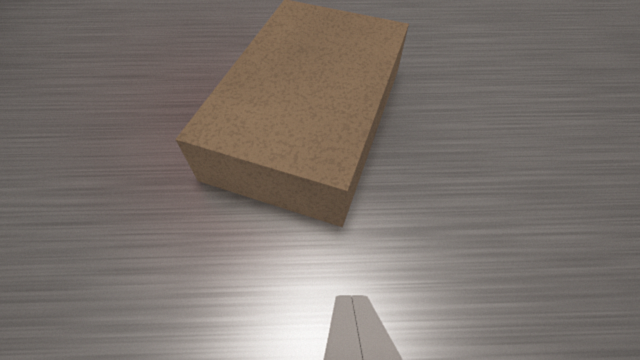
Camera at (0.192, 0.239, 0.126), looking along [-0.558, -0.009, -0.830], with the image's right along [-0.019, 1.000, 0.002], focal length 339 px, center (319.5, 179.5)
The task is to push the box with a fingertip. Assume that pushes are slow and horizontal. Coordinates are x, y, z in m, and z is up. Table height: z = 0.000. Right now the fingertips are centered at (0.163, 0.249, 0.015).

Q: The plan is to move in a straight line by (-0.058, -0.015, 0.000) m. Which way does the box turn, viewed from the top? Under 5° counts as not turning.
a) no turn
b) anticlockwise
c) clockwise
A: a

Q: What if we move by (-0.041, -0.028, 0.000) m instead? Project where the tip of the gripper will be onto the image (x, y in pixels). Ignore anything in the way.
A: (273, 189)

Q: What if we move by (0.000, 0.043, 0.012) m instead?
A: (503, 293)

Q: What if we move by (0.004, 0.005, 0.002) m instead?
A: (367, 314)

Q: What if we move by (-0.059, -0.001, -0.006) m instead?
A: (344, 164)
